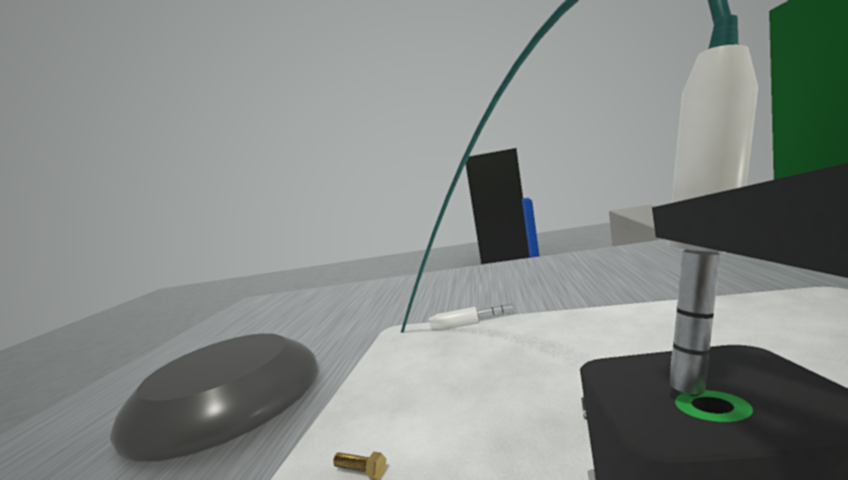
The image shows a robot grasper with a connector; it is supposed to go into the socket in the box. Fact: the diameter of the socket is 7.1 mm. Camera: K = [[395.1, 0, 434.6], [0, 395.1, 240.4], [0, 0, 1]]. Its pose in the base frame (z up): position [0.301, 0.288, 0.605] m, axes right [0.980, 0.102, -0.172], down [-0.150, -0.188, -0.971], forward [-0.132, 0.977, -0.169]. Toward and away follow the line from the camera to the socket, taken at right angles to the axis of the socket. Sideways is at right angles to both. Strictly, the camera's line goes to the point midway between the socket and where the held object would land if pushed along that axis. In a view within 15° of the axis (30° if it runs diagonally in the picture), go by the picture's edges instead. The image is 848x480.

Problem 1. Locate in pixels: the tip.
[686, 391]

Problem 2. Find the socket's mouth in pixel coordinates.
[712, 405]

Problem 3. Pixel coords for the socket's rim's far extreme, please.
[710, 396]

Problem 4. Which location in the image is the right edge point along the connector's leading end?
[698, 394]

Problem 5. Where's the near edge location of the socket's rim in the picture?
[713, 413]

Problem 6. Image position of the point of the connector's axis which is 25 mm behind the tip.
[698, 272]

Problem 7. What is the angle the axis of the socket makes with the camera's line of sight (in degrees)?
63.9

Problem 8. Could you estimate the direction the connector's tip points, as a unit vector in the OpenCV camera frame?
[-0.03, 0.99, 0.11]

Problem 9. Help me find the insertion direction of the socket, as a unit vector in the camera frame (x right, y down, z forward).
[0.16, 0.99, 0.05]

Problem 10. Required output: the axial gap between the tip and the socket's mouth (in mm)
1.7

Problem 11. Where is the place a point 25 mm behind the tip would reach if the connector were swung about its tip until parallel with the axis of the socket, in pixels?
[670, 272]

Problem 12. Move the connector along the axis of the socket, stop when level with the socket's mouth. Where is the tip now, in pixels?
[687, 399]

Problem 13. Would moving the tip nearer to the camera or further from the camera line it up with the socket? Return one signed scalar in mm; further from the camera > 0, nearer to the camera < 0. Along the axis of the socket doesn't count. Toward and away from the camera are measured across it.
-1.6

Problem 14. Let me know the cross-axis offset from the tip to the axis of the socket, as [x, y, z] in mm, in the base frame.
[3.2, -3.1, 0.4]

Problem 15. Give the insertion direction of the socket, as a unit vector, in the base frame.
[0.00, -0.12, -0.99]

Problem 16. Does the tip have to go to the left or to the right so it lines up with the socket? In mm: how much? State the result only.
4.2 mm right

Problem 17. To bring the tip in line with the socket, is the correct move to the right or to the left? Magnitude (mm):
4.2 mm right

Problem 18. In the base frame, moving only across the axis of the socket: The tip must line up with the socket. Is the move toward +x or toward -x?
+x

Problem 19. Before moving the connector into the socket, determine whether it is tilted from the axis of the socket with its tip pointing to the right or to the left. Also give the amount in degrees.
11.2° left

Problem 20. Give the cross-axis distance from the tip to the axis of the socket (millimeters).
4.4
